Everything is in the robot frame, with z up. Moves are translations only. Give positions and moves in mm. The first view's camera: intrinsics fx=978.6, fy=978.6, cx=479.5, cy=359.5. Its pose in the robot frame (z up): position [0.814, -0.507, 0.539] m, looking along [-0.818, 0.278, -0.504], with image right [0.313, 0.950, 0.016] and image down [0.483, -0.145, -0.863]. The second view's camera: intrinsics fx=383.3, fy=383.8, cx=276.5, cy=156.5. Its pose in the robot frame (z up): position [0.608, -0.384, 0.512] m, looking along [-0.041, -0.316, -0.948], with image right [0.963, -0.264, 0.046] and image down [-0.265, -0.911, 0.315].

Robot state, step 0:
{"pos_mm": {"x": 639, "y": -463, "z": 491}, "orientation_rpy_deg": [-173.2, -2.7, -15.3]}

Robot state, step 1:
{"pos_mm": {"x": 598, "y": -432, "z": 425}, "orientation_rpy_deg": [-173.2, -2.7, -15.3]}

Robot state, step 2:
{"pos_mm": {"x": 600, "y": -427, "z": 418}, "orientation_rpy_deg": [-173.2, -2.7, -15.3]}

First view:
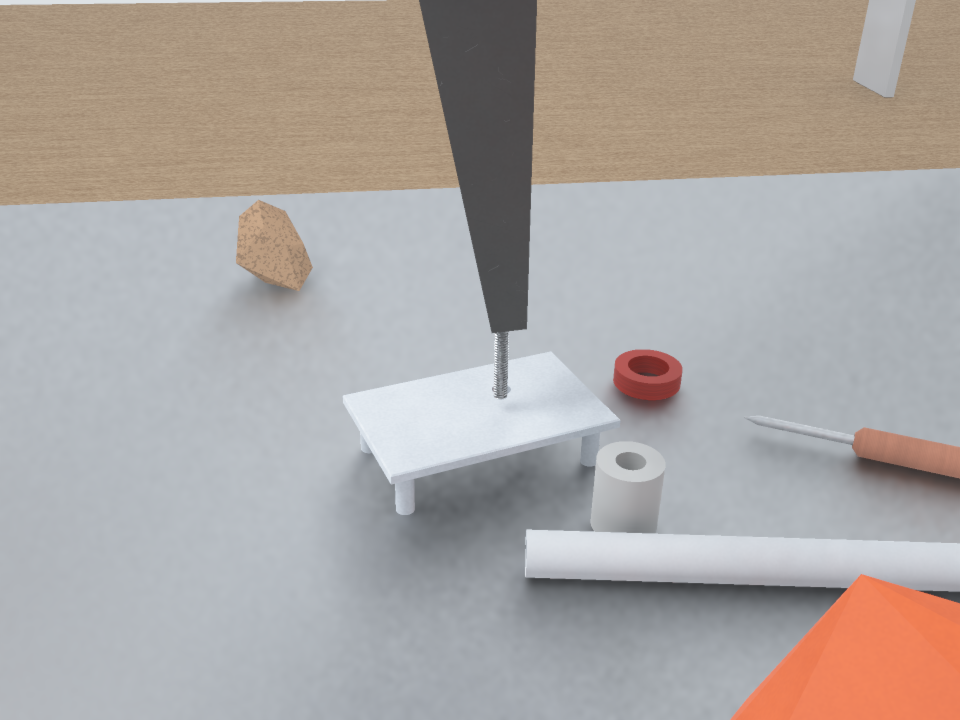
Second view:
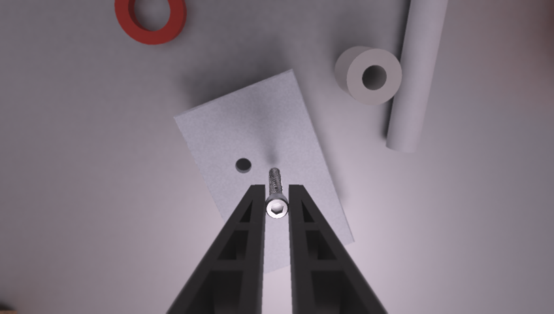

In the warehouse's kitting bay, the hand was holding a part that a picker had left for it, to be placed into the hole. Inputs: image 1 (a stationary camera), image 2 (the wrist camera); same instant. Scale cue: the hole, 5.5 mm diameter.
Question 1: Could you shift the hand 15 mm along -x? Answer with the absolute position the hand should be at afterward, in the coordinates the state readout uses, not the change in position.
{"x": 585, "y": -427, "z": 418}
